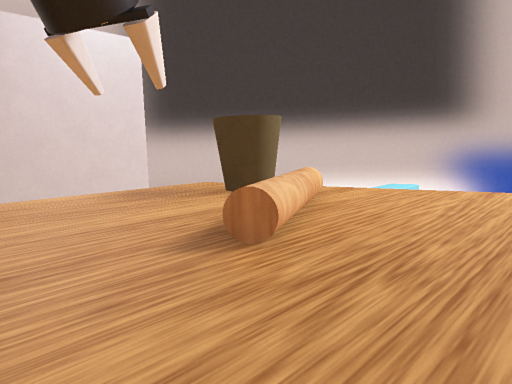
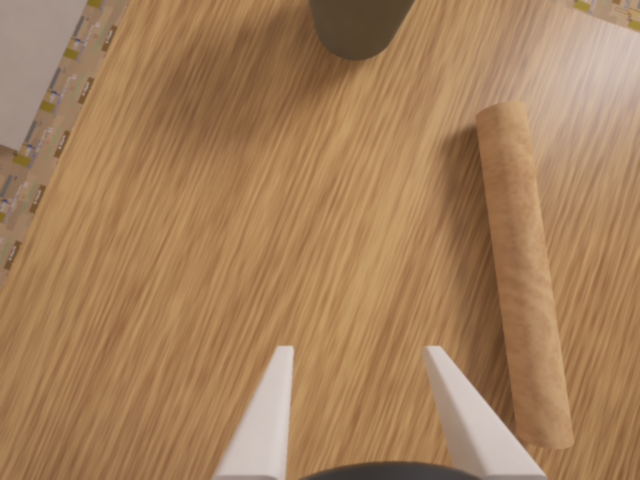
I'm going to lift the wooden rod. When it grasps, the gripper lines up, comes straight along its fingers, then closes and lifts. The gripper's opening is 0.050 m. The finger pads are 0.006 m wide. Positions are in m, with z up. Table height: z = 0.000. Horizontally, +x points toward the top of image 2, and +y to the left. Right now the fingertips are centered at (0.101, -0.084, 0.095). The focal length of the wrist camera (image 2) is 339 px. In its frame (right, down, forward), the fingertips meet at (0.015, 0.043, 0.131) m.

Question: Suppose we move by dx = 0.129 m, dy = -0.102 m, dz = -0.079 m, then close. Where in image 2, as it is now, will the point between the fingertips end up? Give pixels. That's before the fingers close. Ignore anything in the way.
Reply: (498, 116)

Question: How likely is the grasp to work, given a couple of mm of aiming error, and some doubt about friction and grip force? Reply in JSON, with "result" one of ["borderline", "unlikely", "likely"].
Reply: {"result": "likely"}

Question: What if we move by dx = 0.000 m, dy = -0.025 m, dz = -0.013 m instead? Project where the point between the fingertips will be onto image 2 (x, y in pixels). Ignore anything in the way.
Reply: (413, 342)

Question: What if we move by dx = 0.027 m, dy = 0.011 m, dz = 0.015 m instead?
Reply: (330, 281)

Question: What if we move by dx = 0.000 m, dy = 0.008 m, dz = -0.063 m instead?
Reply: (330, 322)

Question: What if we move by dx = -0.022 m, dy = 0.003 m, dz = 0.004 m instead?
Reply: (350, 411)

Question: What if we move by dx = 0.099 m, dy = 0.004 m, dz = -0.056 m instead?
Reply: (338, 148)

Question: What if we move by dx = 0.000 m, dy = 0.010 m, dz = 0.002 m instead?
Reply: (331, 351)
